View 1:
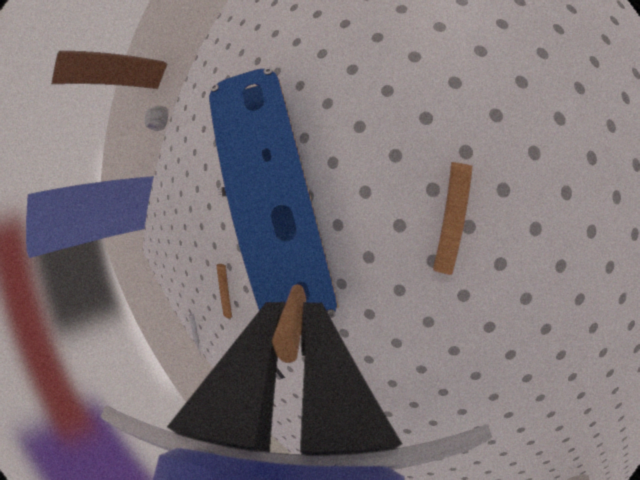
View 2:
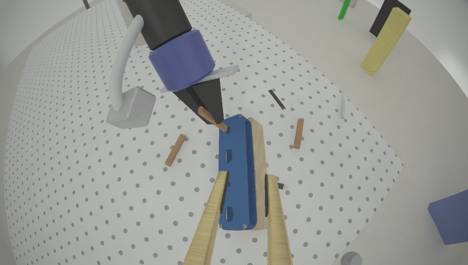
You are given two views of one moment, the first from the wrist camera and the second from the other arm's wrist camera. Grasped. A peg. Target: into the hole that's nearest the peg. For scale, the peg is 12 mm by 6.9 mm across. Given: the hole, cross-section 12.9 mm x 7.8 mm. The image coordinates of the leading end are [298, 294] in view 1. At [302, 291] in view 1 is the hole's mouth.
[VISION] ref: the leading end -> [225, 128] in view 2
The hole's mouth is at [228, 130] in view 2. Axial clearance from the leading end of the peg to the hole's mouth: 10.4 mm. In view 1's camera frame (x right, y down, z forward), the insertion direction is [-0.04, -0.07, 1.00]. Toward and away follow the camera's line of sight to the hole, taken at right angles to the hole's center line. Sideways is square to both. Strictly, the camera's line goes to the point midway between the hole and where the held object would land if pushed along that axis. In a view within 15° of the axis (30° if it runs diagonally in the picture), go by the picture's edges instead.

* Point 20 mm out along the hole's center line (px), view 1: [301, 302]
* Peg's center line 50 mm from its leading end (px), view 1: [288, 335]
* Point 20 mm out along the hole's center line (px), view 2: [220, 125]
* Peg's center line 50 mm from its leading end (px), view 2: [204, 113]
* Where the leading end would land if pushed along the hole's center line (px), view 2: [229, 131]
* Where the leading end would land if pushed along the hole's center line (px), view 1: [299, 289]
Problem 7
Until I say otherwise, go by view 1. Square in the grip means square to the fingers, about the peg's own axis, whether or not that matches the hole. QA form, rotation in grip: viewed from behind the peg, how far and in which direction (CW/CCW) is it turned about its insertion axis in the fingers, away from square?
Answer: 15° CCW
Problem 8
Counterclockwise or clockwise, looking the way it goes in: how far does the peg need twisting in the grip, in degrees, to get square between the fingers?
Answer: clockwise, 15 degrees
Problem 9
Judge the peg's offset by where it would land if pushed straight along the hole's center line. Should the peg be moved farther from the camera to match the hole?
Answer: Yes
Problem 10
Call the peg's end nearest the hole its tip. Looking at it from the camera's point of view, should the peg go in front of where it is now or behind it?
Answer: behind
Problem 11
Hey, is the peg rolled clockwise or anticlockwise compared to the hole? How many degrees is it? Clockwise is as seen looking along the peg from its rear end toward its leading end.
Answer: 0°
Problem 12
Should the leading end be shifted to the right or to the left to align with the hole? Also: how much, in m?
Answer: Right, 0.0020 m
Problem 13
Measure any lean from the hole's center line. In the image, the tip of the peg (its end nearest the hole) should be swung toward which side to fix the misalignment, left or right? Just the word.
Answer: left
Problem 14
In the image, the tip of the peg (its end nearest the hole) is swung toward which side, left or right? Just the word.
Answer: right
